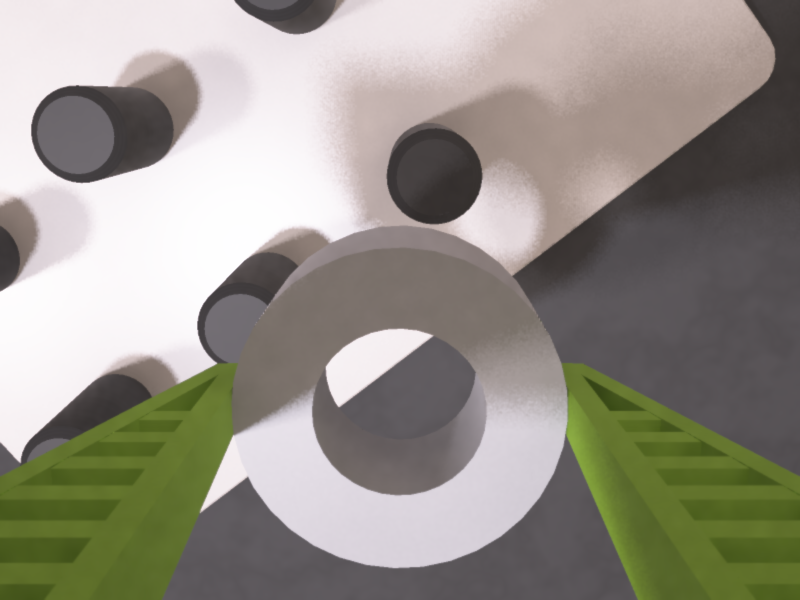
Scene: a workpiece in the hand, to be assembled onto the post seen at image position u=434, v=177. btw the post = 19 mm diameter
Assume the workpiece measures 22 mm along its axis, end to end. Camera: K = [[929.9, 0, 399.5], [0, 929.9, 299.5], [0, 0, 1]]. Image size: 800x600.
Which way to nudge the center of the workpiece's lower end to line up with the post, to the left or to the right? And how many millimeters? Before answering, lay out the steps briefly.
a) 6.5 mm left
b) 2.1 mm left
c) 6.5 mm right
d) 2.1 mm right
Leading end at (400, 368), post at (434, 177)
Gap along the axis ≈ 40.3 mm
Pushed straight on, it lands at (401, 311)
Its miss has a component of 32.7 px to the left
Scale that way ≈ 5.03 px/mm
Offset = 32.7 / 5.03 = 6.5 mm
So: c
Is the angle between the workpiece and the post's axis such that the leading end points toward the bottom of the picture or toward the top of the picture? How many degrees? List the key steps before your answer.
Leading end at (400, 368)
20 mm back along its center line: (399, 409)
If it were straight, that would be at (400, 409)
The difference has a component of 0.0 px toward the bottom of the picture
At about 6.87 px/mm, that's 0.0 / 6.87 = 0.0 mm
Its tail end leans asin(0.0 / 20) = 0° that way
So: 0°
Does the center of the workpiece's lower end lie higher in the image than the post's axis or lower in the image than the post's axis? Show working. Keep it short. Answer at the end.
Leading end at (400, 368), post at (434, 177)
Gap along the axis ≈ 40.3 mm
Pushed straight on, it lands at (401, 311)
Its miss has a component of 133.7 px toward the bottom of the picture
Scale that way ≈ 4.98 px/mm
Offset = 133.7 / 4.98 = 26.8 mm
So: lower
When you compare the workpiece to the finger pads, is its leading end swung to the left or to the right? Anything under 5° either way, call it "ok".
ok
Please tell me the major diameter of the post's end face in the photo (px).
77
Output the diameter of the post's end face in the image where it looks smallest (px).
76
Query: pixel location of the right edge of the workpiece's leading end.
(545, 369)
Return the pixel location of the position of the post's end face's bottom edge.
(434, 215)
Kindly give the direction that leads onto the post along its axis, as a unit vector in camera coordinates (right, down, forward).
[0.00, -0.21, 0.98]
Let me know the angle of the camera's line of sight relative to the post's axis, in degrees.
5
